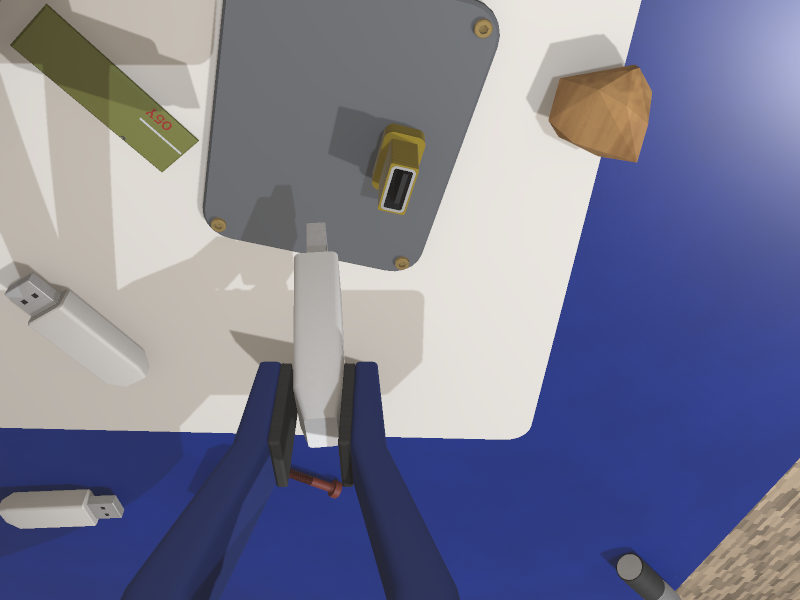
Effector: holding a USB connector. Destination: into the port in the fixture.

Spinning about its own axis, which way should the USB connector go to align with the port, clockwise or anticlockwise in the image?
It should go clockwise.

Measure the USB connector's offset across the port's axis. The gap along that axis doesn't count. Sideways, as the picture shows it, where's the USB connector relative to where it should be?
Too far left

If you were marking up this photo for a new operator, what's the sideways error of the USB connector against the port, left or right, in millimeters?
Left, 19.4 mm

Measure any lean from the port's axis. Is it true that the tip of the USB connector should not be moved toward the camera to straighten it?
Yes

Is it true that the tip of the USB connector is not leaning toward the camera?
No

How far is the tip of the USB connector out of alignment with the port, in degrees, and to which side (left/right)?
6 degrees, left

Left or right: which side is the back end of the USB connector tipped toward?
Right
